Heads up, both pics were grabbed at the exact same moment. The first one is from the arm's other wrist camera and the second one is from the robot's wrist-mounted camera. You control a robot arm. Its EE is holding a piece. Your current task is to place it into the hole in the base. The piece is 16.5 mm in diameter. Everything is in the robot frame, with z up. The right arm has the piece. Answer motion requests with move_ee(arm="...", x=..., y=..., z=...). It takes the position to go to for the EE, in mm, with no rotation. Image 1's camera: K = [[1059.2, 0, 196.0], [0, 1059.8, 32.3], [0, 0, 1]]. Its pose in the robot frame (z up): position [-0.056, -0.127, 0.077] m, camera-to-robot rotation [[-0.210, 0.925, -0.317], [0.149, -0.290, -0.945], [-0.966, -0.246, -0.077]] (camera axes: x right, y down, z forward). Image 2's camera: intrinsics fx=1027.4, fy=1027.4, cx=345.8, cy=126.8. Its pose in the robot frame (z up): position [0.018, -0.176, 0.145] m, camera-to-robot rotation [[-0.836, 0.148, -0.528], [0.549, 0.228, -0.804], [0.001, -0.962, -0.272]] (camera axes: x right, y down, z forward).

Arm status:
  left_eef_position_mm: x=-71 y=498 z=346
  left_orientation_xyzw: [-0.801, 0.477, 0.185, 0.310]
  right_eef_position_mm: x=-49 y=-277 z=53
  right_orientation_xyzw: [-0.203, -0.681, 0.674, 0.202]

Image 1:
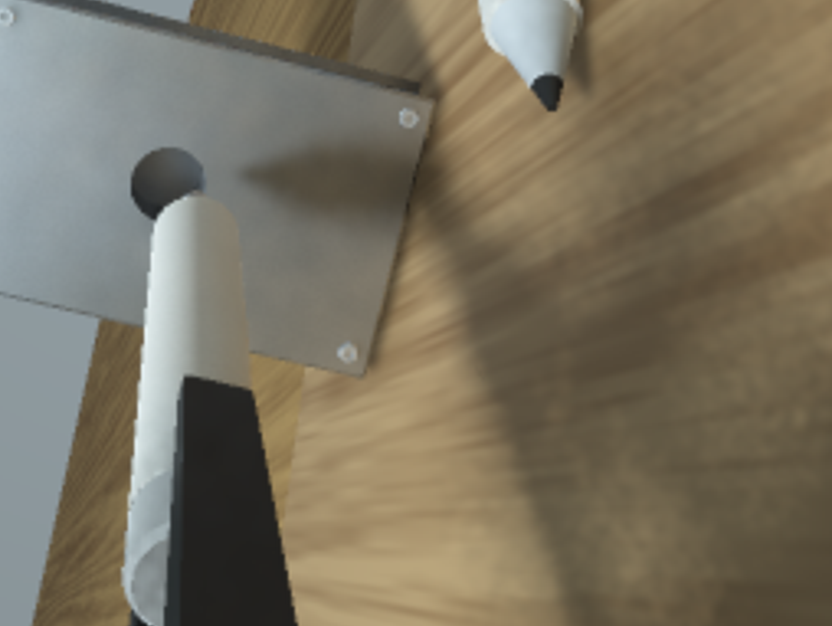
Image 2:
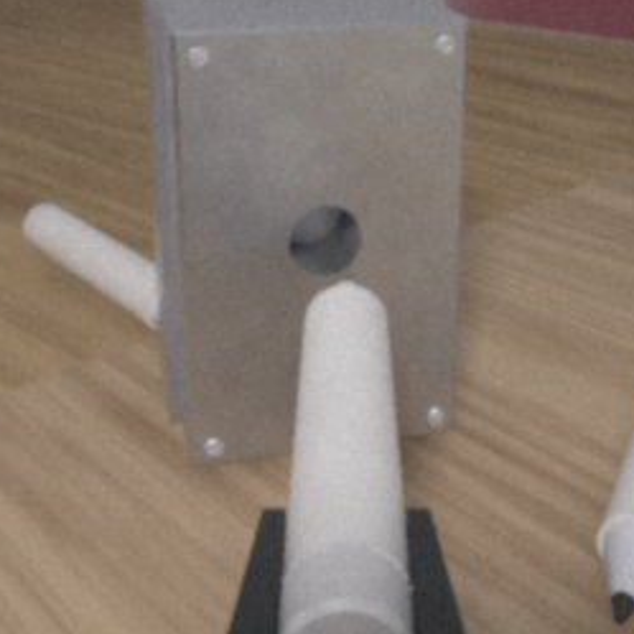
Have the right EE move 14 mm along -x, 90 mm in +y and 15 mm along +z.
move_ee(arm="right", x=-63, y=-187, z=68)

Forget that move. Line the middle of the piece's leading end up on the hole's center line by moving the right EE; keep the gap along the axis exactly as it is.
move_ee(arm="right", x=-47, y=-278, z=58)
